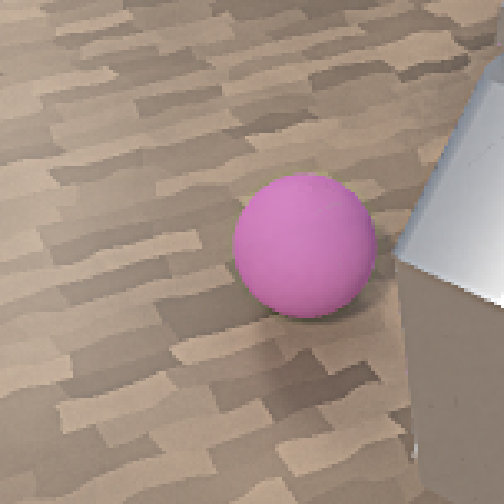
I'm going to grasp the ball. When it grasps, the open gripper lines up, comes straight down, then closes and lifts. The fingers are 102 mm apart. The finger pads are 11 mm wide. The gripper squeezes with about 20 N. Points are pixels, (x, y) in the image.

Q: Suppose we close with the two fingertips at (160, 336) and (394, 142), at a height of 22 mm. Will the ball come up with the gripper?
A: Yes
